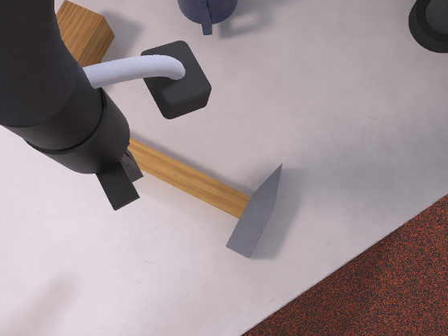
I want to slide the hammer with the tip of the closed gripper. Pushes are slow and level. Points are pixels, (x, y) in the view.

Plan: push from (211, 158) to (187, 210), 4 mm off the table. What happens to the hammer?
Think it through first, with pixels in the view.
In the view, it goes mostly down.
The center of mass is at (246, 212).
The push's line passes left of the center of mass.
Pushing down, left of the center of mass, turns it counterclockwise.
Answer: It slides, and turns counterclockwise by about 40° (seen from above).
